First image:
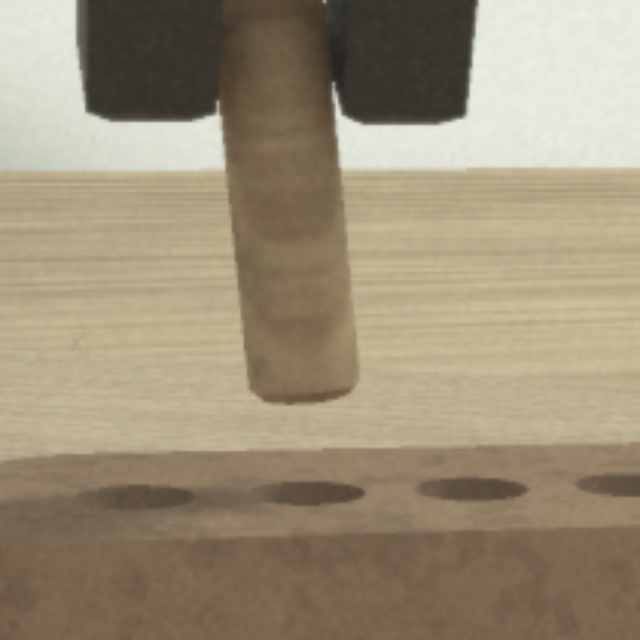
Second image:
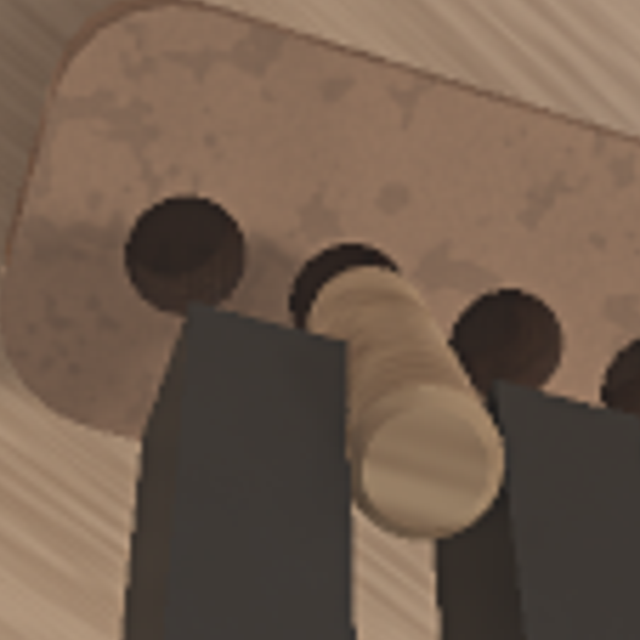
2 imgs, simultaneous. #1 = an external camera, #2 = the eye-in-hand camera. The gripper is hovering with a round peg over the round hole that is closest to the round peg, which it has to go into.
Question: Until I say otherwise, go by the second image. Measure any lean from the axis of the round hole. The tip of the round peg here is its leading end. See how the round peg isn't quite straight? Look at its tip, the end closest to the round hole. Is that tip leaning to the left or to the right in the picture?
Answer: Right
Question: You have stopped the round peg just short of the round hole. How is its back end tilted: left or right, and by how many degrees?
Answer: Left, 5°
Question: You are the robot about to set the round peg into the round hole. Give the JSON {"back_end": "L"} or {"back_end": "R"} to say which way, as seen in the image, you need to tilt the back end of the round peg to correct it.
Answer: {"back_end": "R"}
